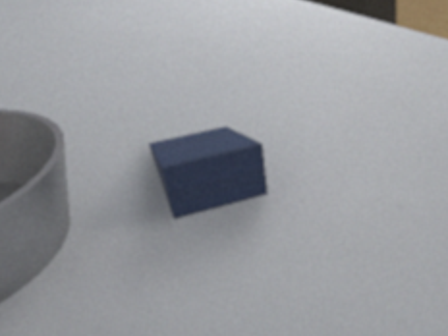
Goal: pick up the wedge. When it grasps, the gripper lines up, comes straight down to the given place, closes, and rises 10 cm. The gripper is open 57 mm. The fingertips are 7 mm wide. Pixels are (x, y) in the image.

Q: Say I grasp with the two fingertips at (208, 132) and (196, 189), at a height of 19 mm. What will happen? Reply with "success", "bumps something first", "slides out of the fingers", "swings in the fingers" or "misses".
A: slides out of the fingers
